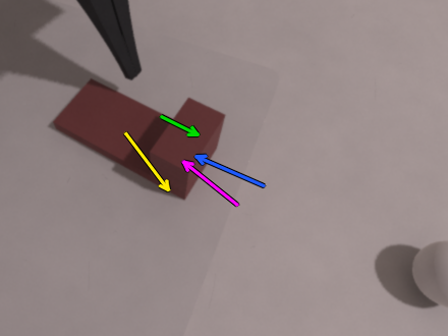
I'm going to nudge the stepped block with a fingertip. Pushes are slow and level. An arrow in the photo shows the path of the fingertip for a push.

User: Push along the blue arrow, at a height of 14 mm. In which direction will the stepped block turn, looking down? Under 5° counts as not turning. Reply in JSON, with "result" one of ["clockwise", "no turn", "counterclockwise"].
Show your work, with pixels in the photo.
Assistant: The push goes from [263, 185] to [196, 156].
In the photo, it goes mostly left.
The center of mass is at [156, 139].
The push's line passes through the center of mass.
Pushing left, through the center of mass, slides it with almost no turn.
Answer: {"result": "no turn"}
